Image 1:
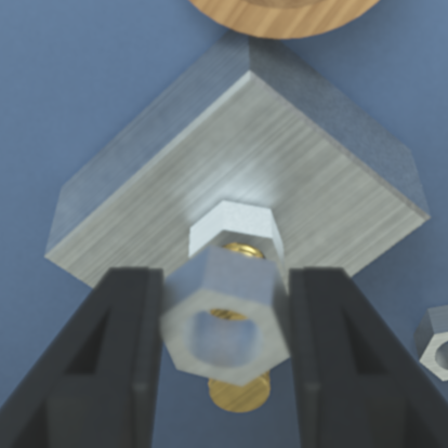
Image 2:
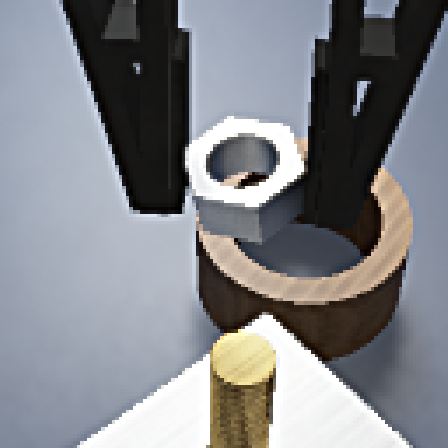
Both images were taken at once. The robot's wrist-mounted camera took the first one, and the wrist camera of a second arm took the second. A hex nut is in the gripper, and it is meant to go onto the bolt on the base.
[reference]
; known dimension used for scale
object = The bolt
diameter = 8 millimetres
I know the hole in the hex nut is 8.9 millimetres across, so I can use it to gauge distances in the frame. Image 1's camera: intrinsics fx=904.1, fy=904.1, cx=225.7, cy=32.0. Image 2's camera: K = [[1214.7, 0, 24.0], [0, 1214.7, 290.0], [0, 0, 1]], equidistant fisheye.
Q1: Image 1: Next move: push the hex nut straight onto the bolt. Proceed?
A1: No. Tilt the hex nut's rear end 7 deg right, pivoting on its leading end. Move the hex nut 1.0 mm right and 20.6 mm to the far side. Then slide it straight on.
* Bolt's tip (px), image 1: (239, 392)
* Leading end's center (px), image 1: (230, 292)
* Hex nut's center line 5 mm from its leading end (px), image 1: (224, 325)
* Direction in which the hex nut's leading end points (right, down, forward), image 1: [0.12, -0.48, 0.87]
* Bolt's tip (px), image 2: (243, 357)
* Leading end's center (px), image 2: (248, 199)
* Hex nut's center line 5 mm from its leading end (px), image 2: (244, 170)
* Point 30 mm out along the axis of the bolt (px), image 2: (252, 172)
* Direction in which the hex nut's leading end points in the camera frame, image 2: [0.24, 0.61, 0.76]
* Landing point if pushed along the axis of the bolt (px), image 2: (248, 217)
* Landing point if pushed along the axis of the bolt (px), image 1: (230, 271)
